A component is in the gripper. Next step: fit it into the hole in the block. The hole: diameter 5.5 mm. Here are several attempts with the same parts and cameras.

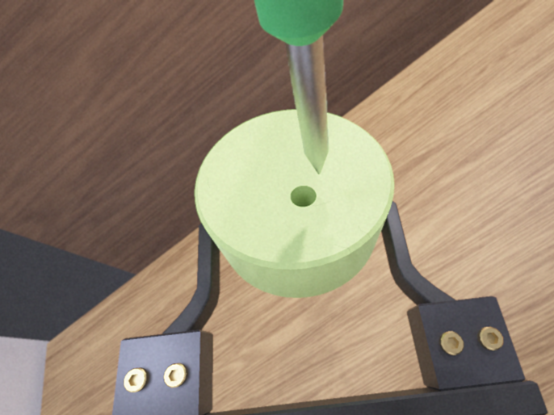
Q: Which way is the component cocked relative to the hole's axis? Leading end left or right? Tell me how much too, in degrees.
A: right, 4°
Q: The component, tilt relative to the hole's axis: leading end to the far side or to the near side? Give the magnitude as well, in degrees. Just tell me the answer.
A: far side, 4°
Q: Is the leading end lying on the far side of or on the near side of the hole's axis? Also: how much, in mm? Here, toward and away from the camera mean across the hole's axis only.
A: near side, 1.1 mm
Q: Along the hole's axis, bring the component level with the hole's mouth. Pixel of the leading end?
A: (318,199)

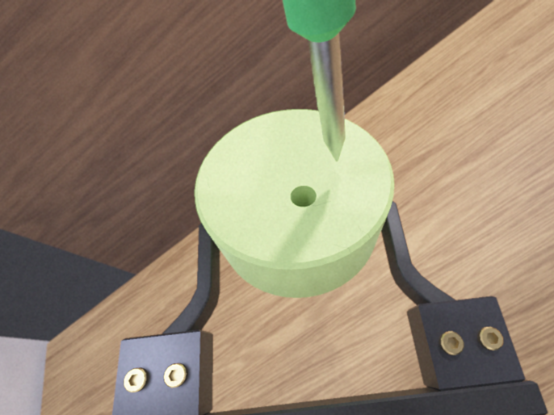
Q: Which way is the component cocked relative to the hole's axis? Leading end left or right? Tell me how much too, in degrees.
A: right, 8°
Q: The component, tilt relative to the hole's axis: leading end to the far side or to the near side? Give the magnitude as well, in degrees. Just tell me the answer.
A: far side, 1°
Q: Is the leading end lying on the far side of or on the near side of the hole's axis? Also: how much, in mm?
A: far side, 5.3 mm
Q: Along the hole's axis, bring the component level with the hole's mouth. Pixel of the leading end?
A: (335,175)

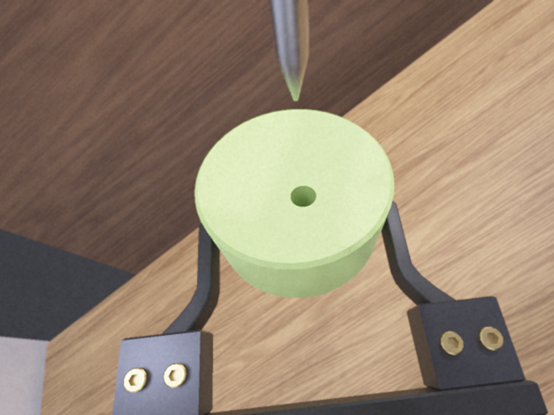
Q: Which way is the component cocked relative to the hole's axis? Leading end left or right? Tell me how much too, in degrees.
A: 0°
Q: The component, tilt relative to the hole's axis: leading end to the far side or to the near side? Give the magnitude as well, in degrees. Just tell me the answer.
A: 0°
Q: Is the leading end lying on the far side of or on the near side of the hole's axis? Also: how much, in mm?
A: 0.0 mm
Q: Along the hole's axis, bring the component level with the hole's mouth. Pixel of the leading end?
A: (303,196)

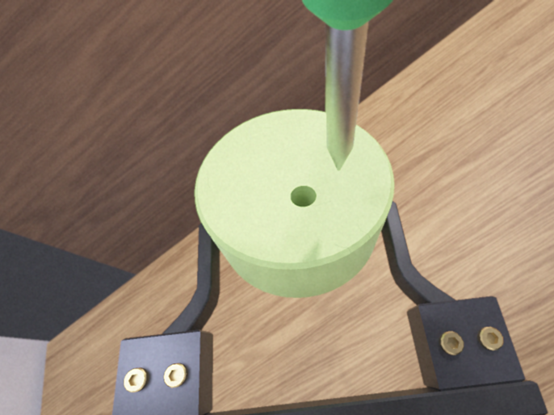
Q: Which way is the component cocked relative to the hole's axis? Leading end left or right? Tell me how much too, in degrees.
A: right, 2°
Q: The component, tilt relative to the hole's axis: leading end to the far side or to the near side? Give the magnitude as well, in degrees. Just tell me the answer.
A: far side, 5°
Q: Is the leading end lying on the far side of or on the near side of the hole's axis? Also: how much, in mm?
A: near side, 2.0 mm
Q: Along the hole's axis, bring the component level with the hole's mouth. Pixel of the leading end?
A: (335,204)

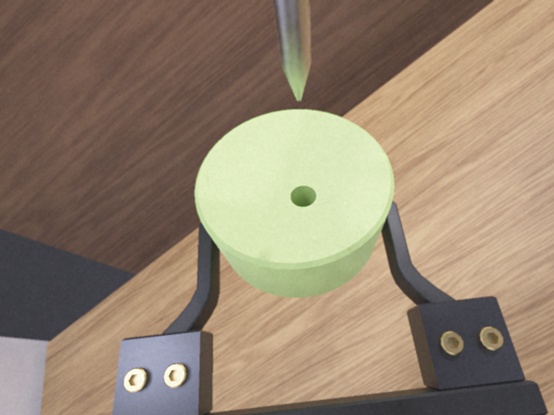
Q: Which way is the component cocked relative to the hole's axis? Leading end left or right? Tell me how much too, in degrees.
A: right, 1°
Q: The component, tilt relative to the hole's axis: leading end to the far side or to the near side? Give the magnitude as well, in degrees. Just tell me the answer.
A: far side, 6°
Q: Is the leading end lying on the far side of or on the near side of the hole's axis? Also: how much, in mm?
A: far side, 3.9 mm
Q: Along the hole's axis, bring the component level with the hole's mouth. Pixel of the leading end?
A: (304,181)

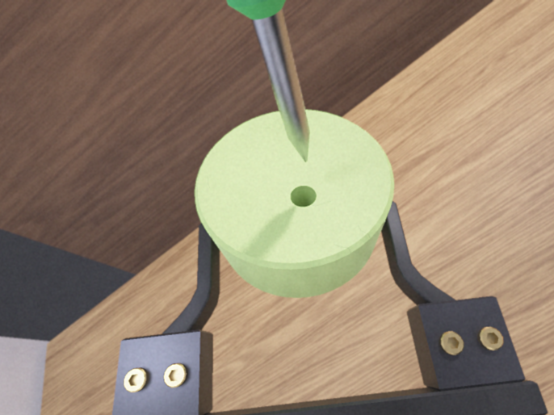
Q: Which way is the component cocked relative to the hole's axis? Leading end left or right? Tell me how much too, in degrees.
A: right, 10°
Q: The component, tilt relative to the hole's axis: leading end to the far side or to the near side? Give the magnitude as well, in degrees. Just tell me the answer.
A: near side, 7°
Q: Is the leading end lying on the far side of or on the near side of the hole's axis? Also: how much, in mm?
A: far side, 3.1 mm
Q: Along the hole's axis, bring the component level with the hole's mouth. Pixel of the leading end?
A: (307,183)

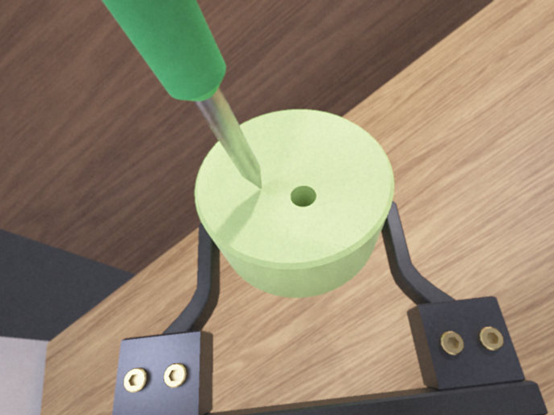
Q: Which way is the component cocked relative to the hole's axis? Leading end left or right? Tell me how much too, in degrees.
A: right, 9°
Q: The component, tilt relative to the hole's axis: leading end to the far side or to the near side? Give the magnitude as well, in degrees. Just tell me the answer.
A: far side, 2°
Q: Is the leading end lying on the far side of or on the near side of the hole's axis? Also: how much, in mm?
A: far side, 3.7 mm
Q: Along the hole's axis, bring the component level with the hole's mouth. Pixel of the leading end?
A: (261,189)
